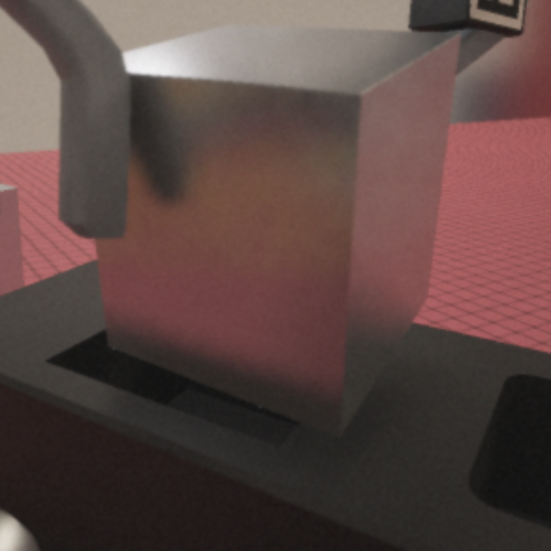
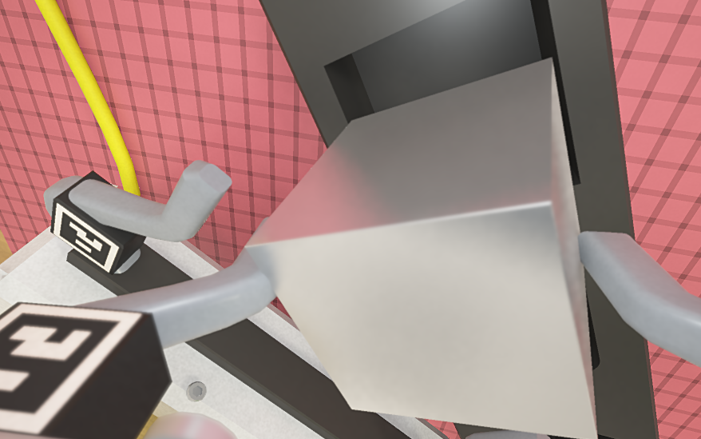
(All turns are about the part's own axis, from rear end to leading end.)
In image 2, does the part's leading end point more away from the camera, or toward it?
away
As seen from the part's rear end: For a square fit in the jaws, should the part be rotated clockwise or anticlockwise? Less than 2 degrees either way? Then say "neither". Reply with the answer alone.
clockwise
